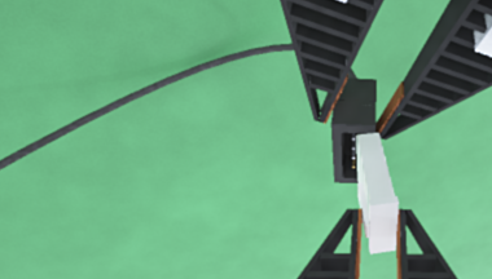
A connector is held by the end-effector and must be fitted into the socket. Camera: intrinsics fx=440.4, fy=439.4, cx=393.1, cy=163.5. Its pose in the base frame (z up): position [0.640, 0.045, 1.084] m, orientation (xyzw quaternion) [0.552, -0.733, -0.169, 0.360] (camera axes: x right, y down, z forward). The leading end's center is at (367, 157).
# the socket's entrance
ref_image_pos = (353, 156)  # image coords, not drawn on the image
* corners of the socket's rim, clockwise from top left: (341, 132), (365, 133), (364, 178), (342, 178)
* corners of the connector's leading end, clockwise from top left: (356, 134), (379, 132), (378, 177), (357, 180)
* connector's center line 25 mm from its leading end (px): (381, 222)
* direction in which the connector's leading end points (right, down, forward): [-0.19, -0.70, 0.68]
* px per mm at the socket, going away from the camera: 2.2
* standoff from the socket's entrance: 3 mm
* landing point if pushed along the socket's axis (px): (368, 149)

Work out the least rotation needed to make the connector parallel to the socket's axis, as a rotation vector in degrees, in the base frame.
[-10, 1, 0]

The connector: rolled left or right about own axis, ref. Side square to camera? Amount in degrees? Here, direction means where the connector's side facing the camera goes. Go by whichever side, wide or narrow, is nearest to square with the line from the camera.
right, 8°

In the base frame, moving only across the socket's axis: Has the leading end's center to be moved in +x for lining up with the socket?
no

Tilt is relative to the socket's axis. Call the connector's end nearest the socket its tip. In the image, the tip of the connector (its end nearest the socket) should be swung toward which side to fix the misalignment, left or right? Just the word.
right

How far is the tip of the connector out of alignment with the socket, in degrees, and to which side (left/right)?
10 degrees, left

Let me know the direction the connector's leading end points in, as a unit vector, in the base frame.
[0.02, -0.16, -0.99]

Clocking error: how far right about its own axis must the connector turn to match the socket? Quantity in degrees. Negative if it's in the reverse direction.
2

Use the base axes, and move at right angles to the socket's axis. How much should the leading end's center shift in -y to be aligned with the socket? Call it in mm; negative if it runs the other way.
-5

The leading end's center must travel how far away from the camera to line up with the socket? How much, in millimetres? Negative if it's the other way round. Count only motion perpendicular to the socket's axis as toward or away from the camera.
4
